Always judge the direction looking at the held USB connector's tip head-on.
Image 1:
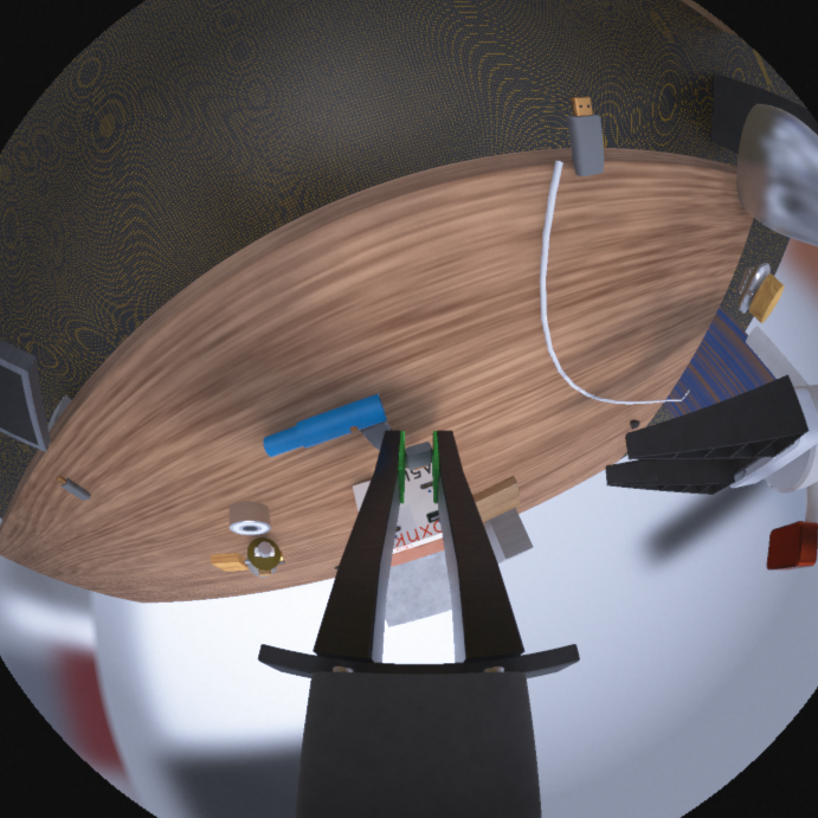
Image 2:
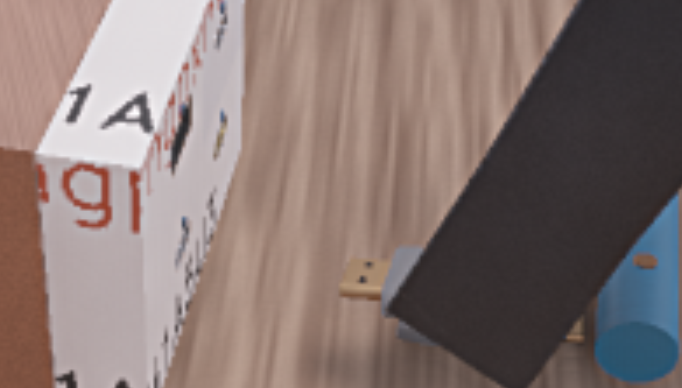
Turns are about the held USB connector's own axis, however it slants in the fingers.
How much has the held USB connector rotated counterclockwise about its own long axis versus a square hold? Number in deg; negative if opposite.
-16
